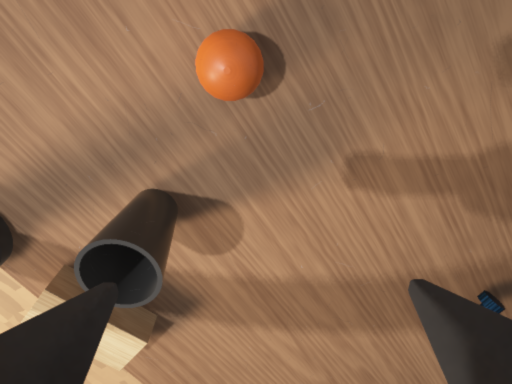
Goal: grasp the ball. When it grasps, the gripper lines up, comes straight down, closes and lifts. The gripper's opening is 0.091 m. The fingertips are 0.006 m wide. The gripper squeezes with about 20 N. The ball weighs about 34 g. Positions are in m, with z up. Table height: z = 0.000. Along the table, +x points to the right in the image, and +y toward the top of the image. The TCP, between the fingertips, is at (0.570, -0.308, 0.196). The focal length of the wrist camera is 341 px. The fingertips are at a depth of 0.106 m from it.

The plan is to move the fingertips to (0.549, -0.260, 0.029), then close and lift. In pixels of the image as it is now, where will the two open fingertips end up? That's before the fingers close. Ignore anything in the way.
(165, 67) and (296, 64)

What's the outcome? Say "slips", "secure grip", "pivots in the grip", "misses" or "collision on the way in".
secure grip
